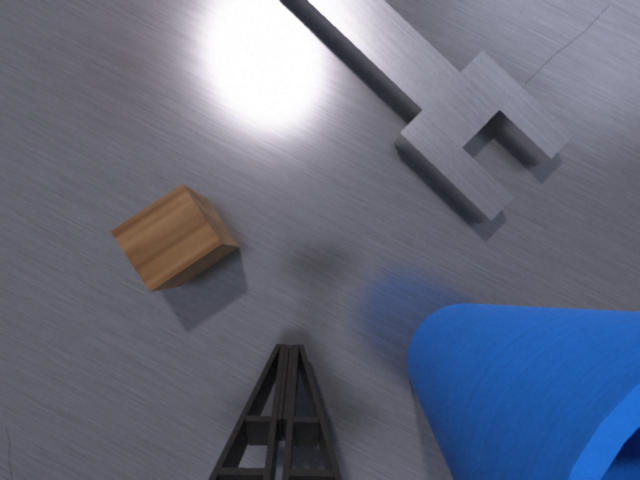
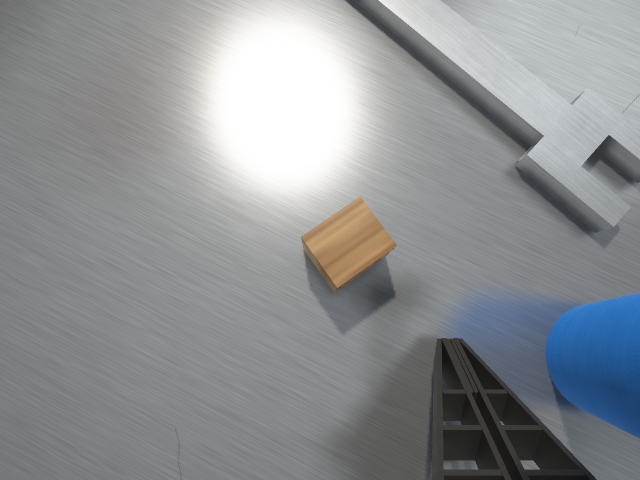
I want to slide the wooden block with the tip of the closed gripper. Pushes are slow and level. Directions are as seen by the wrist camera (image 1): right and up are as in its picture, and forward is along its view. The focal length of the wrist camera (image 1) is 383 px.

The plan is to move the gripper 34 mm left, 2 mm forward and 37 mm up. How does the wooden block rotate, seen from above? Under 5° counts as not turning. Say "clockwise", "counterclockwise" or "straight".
straight
